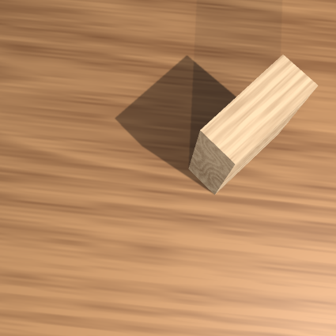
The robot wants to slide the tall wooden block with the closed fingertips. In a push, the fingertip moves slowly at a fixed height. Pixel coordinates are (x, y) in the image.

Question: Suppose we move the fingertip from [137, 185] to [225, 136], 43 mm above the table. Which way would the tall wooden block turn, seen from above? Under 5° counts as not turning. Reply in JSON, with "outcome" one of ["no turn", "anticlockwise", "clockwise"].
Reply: {"outcome": "no turn"}
